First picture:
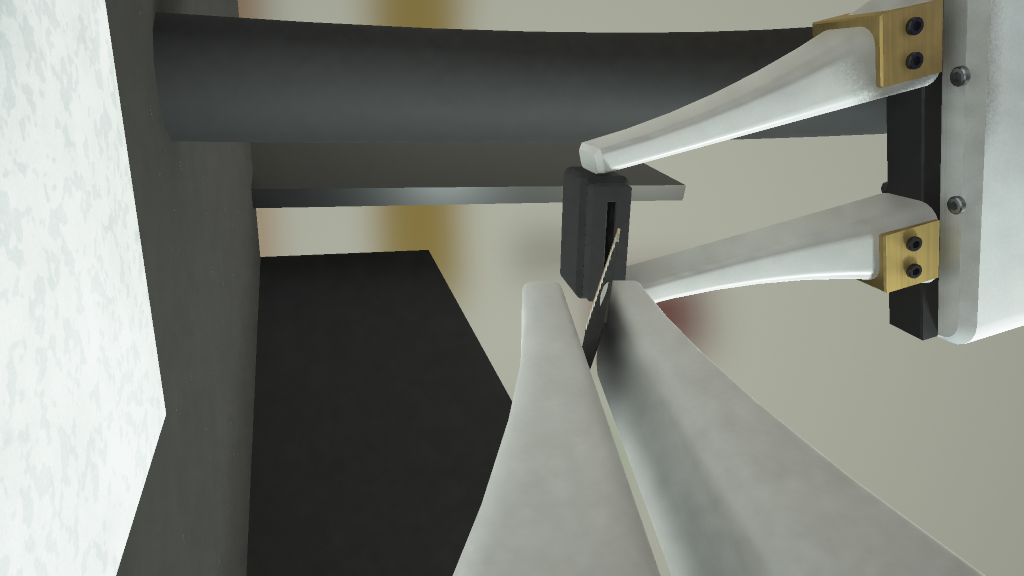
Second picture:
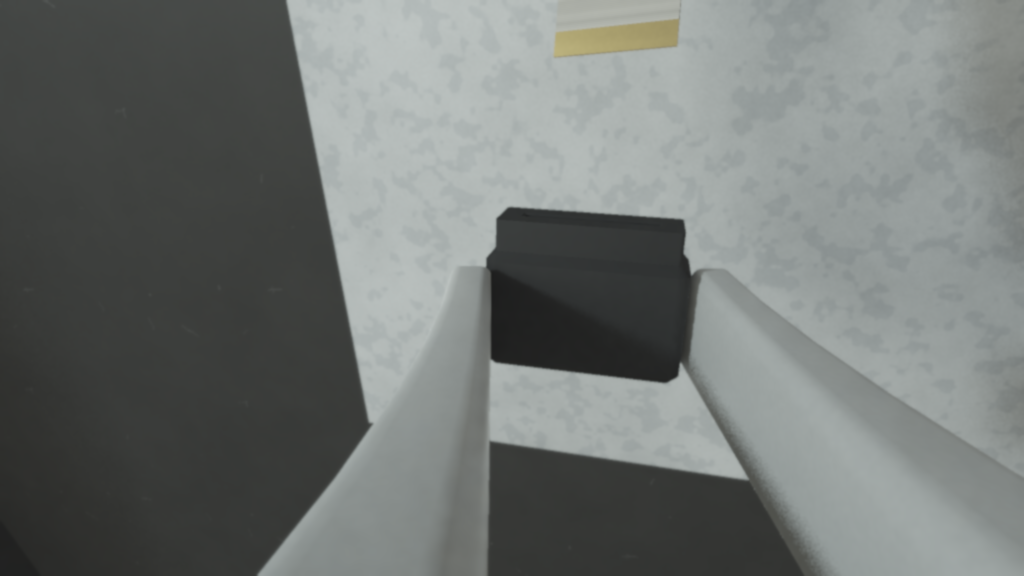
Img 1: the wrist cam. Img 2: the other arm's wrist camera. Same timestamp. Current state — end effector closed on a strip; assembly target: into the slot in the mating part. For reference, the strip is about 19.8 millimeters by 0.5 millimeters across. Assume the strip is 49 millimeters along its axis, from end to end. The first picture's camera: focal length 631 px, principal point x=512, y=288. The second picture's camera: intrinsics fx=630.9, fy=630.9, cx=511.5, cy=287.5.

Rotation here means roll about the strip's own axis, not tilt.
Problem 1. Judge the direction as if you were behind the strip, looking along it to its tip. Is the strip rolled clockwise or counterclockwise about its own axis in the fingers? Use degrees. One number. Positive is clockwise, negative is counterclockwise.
+14.2

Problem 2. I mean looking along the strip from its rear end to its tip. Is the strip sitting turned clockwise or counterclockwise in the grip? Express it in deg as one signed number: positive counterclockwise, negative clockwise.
-14.2
